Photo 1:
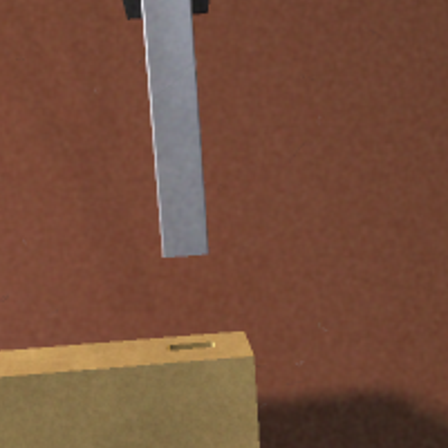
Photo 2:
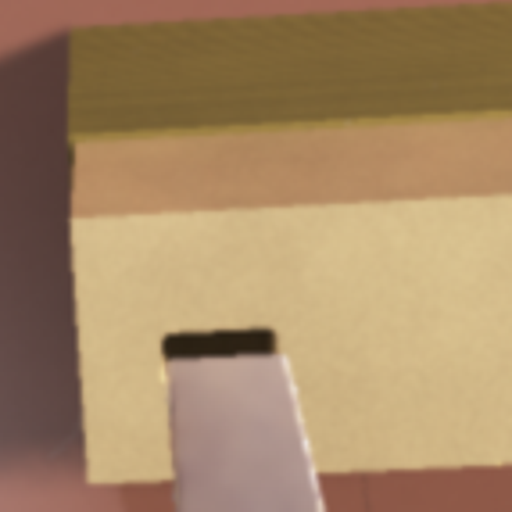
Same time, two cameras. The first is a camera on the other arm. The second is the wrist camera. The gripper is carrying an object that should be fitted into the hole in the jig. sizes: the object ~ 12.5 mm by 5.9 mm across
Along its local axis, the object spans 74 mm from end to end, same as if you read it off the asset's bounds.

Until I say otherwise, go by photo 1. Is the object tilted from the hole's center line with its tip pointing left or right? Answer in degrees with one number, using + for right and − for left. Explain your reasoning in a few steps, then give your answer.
Tip at (185, 254)
50 mm back along its center line: (170, 57)
If it were straight, that would be at (170, 57)
The difference has a component of 0.0 px left
At about 3.95 px/mm, that's 0.0 / 3.95 = 0.0 mm
Its back end leans asin(0.0 / 50) = 0° that way
So: 0
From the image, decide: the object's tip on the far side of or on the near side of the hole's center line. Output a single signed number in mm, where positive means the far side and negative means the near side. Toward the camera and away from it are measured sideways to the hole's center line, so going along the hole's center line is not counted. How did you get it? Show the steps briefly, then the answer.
Photo 1: tip at (185, 254), hole at (190, 346)
Photo 2: tip at (227, 386), hole at (220, 359)
Let g be the gap along the axis, d the offset away from photo 1's camera, and s the offset to the right in photo 1
s ≈ 0.5 mm
In photo 1 it looks 24.5 mm out along the axis: 0.97 g + 0.23 d = 24.5
In photo 2 it looks 2.6 mm out along the axis: 0.37 g + 0.92 d - 0.1 s = 2.6
Solving: g = 27.2 mm, d = -8.0 mm
So: -8.0
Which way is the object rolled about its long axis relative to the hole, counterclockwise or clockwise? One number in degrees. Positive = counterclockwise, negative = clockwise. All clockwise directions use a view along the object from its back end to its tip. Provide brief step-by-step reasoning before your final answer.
Across its tip, its midline runs from (162, 256) to (208, 252)
Matched to the hole, that would run from (162, 256) to (208, 252)
So it's rolled about 0°
So: 0
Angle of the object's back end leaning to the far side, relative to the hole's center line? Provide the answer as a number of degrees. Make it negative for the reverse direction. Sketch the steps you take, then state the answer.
If it were straight, the object would be seen about 82° from end-on
It's seen about 82° from end-on
Its back end leans 82 - 82 = 0°
So: 0
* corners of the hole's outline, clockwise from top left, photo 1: (166, 345), (214, 341), (215, 347), (167, 350)
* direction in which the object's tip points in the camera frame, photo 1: [0.08, 0.95, 0.30]
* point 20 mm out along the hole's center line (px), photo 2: (231, 434)
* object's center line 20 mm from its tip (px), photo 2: (241, 476)
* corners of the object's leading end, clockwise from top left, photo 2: (164, 360), (287, 354), (291, 412), (168, 418)
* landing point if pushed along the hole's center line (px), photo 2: (213, 291)
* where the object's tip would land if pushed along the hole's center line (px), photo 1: (193, 352)
